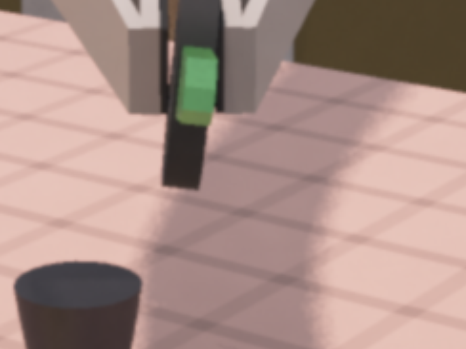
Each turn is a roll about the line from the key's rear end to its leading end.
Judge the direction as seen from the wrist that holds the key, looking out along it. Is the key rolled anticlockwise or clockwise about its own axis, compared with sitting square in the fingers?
anticlockwise
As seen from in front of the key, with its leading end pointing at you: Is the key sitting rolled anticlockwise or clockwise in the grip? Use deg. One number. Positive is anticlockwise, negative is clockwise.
-7
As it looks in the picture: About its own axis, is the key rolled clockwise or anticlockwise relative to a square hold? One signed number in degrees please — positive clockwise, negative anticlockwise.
7
